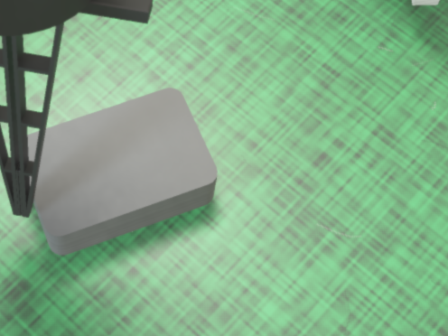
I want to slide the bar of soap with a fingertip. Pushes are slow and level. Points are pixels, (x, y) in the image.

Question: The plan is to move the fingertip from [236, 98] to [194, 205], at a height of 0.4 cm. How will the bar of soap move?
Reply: It slides, and turns clockwise by about 20° (seen from above).
